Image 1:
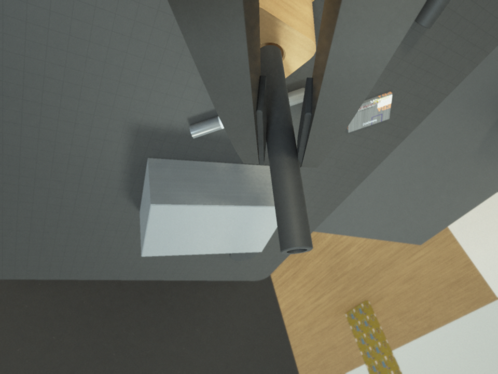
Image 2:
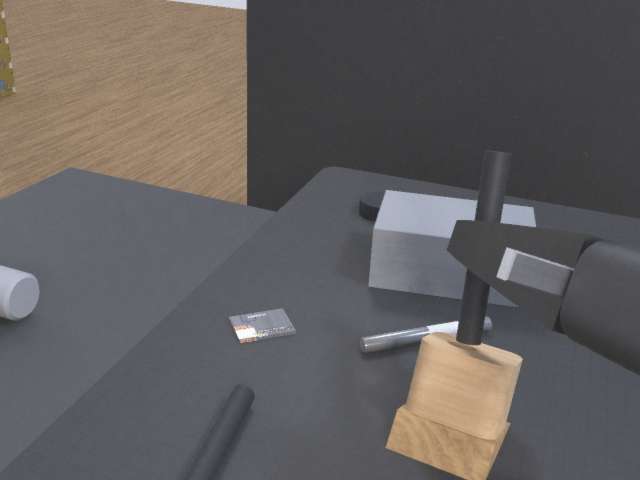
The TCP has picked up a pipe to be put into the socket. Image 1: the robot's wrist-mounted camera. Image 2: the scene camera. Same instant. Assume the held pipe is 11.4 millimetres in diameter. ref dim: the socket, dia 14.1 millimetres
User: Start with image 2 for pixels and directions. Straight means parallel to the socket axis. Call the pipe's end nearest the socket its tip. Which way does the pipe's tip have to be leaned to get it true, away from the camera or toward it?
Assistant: Toward
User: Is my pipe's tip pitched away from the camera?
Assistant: Yes.
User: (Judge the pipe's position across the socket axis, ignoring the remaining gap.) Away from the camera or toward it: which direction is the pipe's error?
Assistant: Toward the camera.
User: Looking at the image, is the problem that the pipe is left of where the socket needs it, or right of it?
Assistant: It's right of it.
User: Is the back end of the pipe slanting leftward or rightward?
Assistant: It slants leftward.
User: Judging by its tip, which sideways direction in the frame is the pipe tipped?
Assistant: Right
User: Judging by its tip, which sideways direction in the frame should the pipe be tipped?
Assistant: Left
